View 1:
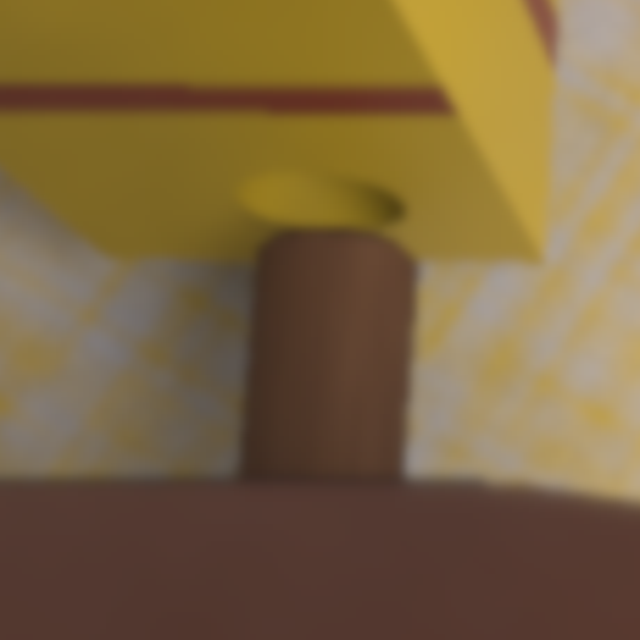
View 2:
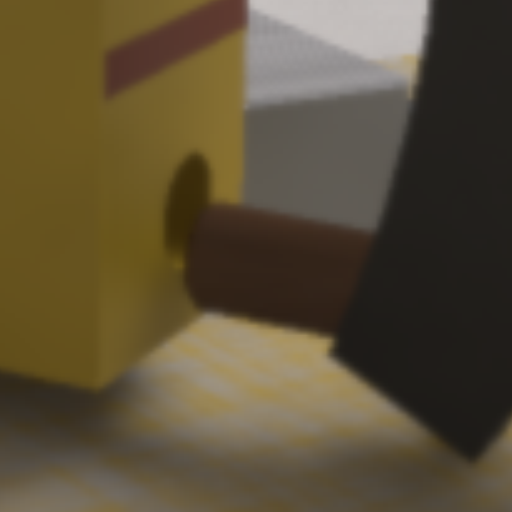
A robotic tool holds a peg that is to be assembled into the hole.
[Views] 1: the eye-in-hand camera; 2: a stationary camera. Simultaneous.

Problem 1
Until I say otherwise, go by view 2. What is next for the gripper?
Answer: Shift the peg 3 mm toward the top of the picture and 1 mm nearer to the camera. Then guide it straight in.
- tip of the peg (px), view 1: (339, 247)
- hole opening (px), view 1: (322, 202)
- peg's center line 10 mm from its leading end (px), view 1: (326, 421)
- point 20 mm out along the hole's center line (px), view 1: (293, 565)
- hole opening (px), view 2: (188, 210)
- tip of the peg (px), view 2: (203, 255)
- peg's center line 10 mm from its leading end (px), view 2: (323, 279)
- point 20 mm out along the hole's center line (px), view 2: (430, 259)
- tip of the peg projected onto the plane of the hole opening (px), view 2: (187, 252)
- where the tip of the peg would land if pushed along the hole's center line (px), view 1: (341, 224)
